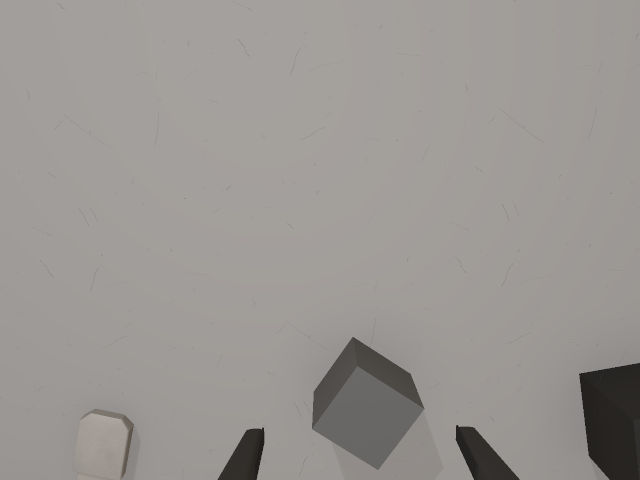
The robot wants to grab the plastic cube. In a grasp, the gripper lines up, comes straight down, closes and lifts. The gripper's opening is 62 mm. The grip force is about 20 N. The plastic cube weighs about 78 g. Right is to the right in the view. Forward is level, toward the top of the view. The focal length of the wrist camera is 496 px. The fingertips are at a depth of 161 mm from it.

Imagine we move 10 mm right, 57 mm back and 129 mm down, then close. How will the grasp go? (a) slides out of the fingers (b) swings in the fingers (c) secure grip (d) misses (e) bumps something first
c

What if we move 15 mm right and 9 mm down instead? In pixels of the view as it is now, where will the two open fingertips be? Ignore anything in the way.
(312, 420) and (494, 418)

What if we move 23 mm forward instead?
(263, 368) and (459, 365)

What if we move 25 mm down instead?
(272, 397) and (438, 395)

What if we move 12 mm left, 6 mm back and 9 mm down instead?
(234, 435) and (414, 433)
